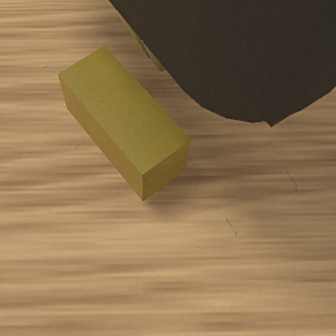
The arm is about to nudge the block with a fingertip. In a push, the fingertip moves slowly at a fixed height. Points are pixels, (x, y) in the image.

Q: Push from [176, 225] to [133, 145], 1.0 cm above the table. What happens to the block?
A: It slides along with almost no turn.
